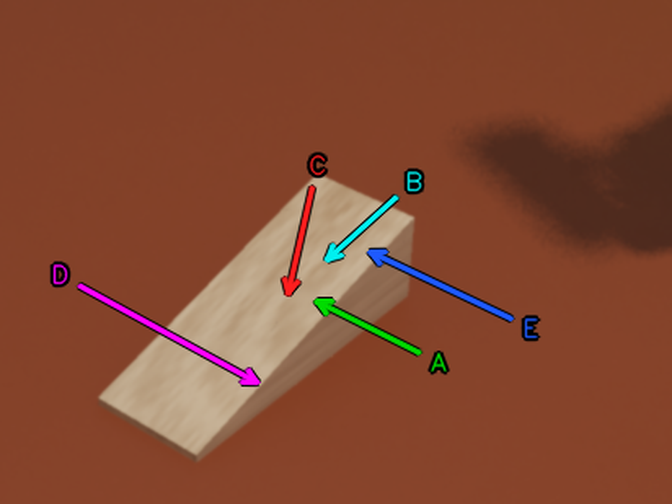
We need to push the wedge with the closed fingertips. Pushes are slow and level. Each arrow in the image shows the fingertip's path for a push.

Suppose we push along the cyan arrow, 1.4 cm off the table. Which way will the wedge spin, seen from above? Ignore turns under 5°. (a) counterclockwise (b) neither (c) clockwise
b
